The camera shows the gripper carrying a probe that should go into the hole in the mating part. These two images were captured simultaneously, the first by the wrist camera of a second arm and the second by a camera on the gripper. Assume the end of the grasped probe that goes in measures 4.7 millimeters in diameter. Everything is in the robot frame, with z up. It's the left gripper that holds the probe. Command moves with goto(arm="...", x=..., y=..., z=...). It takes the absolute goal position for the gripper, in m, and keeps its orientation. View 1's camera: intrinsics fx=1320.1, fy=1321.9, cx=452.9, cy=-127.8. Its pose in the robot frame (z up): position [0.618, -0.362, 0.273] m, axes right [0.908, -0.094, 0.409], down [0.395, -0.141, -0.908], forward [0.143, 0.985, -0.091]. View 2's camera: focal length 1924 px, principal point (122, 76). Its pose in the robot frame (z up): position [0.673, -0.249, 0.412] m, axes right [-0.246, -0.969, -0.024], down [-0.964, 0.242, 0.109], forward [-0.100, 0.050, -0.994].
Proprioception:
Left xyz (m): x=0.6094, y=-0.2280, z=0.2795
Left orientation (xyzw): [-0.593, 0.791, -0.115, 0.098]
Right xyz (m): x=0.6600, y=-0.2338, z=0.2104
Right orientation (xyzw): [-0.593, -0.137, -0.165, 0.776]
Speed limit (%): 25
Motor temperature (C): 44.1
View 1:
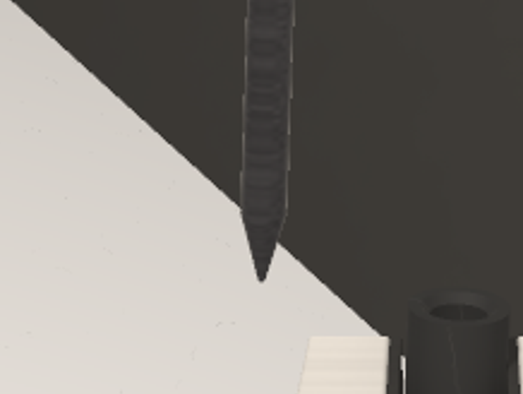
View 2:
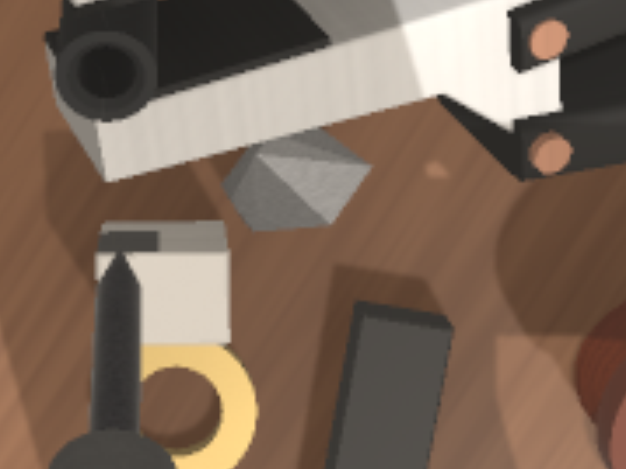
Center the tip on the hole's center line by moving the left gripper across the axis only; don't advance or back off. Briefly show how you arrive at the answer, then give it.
Now at x=0.6094, y=-0.2280, z=0.2795
Move by x=0.0183, y=-0.0034, z=0.0075
x: 0.6094 + 0.0183 = 0.6277
y: -0.2280 - 0.0034 = -0.2314
z: 0.2795 + 0.0075 = 0.2870
Final answer: goto(arm="left", x=0.6277, y=-0.2314, z=0.2870)
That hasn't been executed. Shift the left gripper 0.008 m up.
goto(arm="left", x=0.6094, y=-0.2280, z=0.2875)
